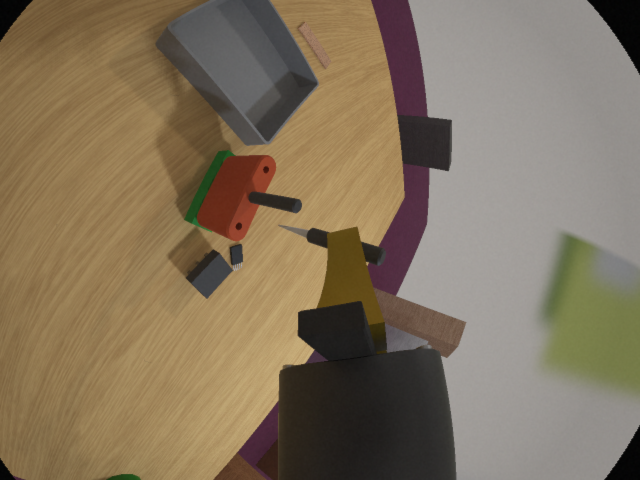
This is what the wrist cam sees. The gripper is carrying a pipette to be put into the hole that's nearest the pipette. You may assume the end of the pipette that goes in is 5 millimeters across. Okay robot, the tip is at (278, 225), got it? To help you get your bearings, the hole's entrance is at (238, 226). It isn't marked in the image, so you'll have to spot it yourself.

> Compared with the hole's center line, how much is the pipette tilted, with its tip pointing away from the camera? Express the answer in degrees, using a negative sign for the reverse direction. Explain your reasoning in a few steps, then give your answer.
If it were straight, the pipette would be seen about 46° from end-on
It's seen about 46° from end-on
Its rear end leans 46 - 46 = 0°
So: 0
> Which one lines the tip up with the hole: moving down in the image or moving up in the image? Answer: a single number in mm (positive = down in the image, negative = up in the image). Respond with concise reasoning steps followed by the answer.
Tip at (278, 225), hole at (238, 226)
Gap along the axis ≈ 30.2 mm
Pushed straight in, it lands at (248, 216)
Its miss has a component of 12.5 px up in the image
Scale that way ≈ 1.46 px/mm
Offset = 12.5 / 1.46 = 8.6 mm
So: 8.6
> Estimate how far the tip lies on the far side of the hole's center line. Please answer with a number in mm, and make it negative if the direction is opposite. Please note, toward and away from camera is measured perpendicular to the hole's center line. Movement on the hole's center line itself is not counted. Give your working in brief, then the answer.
Tip at (278, 225), hole at (238, 226)
Gap along the axis ≈ 30.2 mm
Pushed straight in, it lands at (248, 216)
Its miss has a component of 6.3 px away from the camera
Scale that way ≈ 1.13 px/mm
Offset = 6.3 / 1.13 = 5.6 mm
So: 5.6
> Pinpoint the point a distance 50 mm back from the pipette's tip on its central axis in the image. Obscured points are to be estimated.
(351, 247)
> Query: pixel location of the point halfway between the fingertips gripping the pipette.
(345, 238)
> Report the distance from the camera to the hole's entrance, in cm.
16.1 cm
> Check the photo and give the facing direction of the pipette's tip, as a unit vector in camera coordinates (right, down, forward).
[-0.78, -0.28, 0.56]
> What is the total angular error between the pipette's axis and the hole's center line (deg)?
0°
